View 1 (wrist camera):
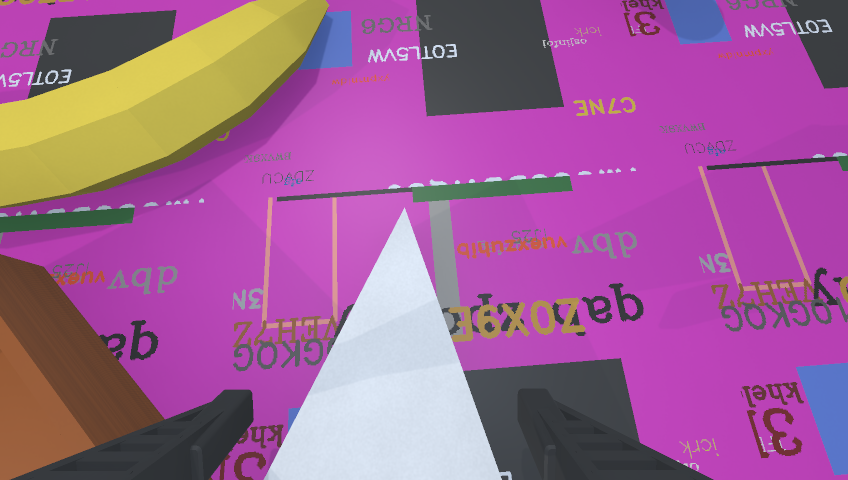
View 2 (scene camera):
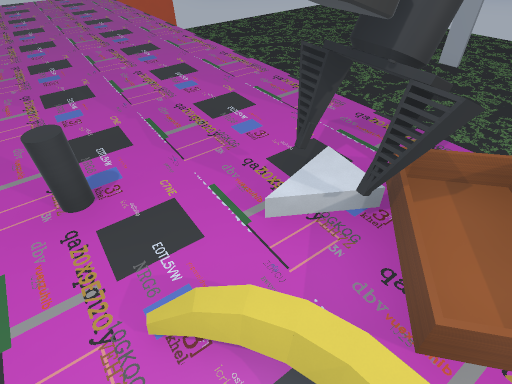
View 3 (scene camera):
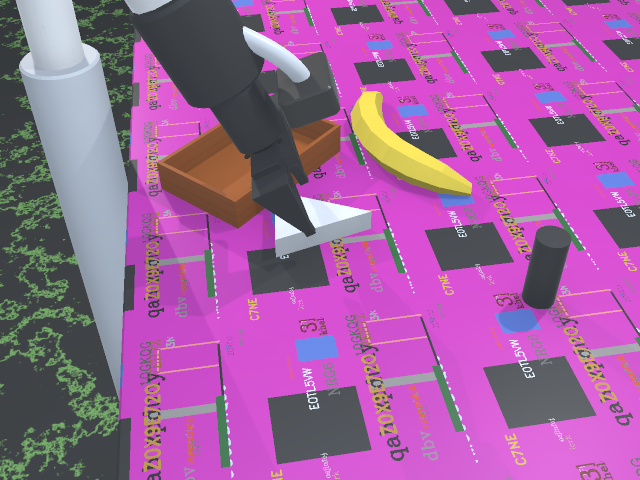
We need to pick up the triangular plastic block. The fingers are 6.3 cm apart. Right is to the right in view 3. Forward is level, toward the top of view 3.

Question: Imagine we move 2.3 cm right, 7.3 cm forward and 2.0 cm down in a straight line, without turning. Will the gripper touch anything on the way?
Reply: Yes
